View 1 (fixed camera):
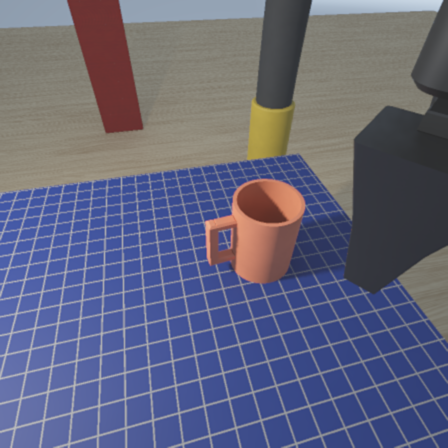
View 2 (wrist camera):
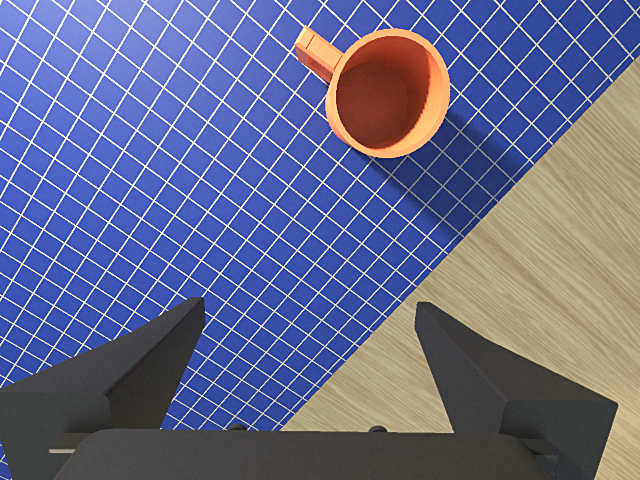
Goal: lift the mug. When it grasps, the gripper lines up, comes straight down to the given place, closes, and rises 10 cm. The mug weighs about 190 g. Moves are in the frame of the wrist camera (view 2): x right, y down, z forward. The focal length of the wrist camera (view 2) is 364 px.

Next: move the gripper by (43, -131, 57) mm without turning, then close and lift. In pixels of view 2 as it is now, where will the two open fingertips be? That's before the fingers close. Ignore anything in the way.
(301, 83) and (459, 88)

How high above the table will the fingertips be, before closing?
65 mm

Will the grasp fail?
No.
